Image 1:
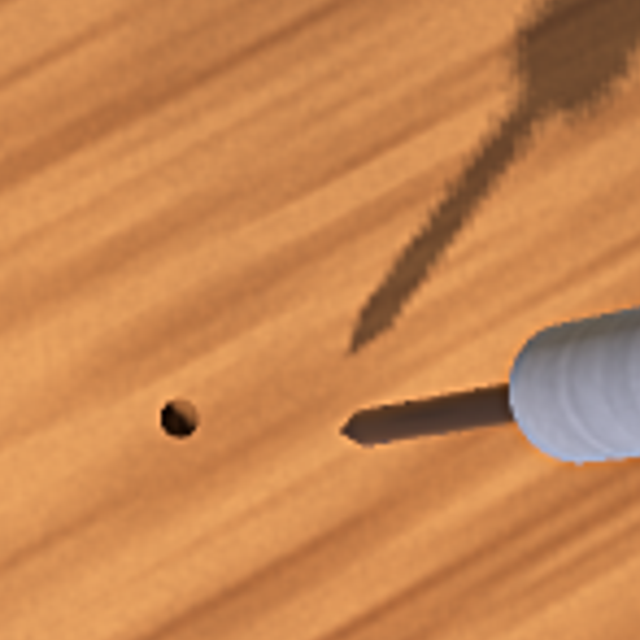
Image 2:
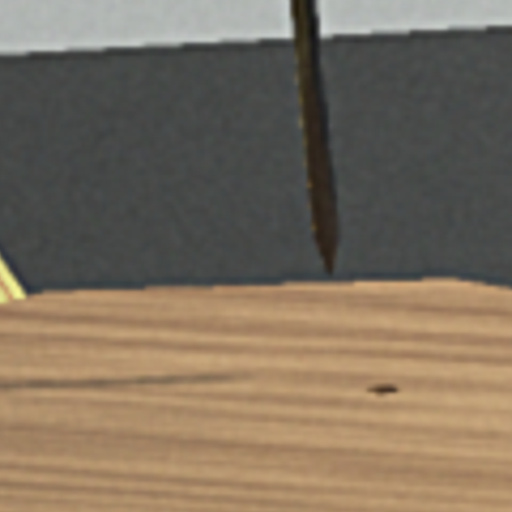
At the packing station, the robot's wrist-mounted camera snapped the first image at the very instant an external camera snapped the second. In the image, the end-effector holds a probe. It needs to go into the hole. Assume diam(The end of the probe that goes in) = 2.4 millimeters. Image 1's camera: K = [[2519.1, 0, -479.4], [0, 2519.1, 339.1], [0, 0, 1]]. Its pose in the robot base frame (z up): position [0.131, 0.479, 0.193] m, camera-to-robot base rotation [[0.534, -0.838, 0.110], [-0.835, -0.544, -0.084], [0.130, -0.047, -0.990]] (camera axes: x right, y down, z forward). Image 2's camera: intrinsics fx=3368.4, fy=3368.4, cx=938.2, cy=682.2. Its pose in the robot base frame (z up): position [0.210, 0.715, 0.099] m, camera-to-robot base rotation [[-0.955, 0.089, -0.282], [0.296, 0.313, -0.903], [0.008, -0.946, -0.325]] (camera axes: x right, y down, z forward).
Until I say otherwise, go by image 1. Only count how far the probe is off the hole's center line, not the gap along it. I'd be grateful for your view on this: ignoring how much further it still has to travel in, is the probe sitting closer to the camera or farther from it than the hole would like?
farther

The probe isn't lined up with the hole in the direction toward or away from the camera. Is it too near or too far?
Too far

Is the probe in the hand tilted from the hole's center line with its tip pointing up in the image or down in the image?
Down

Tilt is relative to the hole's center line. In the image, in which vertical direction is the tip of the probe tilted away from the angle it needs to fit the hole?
Down
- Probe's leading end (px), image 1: (341, 431)
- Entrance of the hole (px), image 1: (179, 418)
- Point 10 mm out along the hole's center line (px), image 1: (239, 416)
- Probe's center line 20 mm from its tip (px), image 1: (494, 406)
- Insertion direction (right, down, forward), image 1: [-0.13, 0.05, 0.99]
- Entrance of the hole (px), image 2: (382, 390)
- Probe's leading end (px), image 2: (330, 275)
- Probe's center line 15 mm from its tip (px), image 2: (314, 108)
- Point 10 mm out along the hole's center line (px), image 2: (377, 278)
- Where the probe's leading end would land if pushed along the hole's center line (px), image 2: (335, 374)
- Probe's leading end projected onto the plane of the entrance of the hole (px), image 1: (282, 433)
